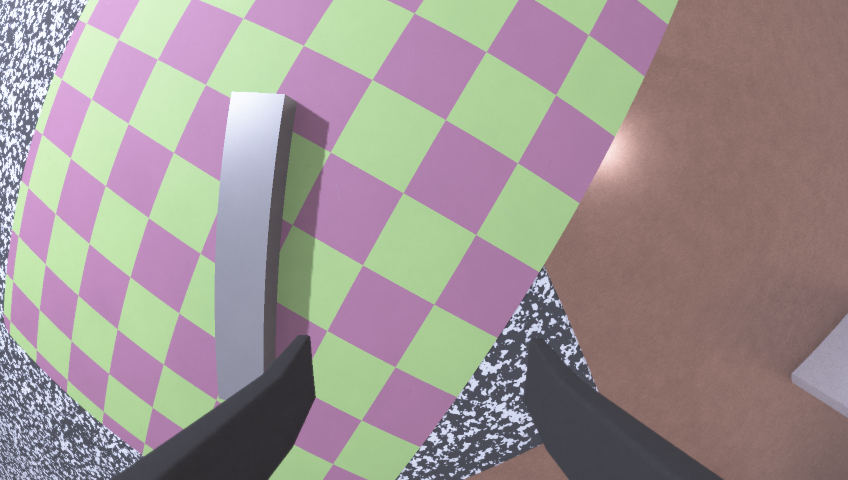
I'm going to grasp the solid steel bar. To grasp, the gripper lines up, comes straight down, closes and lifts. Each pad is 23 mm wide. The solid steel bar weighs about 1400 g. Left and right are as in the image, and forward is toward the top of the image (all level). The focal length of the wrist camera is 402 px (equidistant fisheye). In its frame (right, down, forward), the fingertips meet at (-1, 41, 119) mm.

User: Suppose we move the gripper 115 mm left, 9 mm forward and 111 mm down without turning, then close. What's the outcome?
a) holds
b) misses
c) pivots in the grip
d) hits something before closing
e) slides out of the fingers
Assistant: b

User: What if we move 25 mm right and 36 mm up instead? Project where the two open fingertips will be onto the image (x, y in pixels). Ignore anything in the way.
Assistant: (385, 441) and (651, 422)

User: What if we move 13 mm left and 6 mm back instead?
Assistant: (276, 383) and (484, 390)
